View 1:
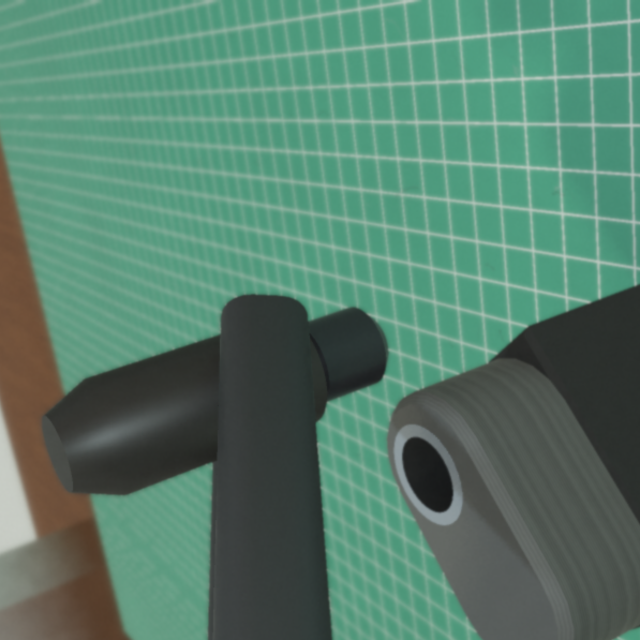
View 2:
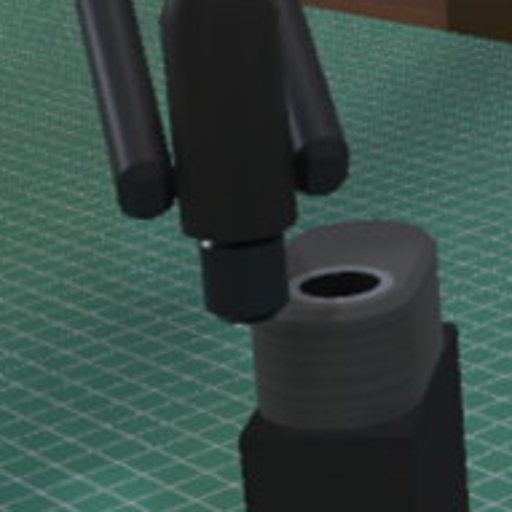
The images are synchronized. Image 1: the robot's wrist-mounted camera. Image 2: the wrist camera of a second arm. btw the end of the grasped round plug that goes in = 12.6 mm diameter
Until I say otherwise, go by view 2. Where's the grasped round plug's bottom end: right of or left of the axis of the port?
left

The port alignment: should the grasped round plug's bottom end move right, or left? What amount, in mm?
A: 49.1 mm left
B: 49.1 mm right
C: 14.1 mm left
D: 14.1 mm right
D

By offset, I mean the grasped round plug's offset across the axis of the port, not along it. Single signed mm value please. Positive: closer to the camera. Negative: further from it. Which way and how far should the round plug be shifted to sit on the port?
-18.1

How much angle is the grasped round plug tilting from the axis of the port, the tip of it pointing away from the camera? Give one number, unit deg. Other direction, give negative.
0

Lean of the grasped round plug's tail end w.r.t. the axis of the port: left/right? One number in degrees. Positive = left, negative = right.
0
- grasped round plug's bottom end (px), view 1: (371, 342)
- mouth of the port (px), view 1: (427, 474)
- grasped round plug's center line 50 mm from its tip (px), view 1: (69, 449)
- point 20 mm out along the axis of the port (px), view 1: (321, 520)
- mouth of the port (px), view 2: (339, 284)
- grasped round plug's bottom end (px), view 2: (248, 314)
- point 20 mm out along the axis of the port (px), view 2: (329, 161)
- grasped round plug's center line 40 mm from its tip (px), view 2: (222, 48)
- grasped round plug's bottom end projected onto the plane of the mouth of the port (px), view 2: (250, 333)
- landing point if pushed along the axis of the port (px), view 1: (387, 336)
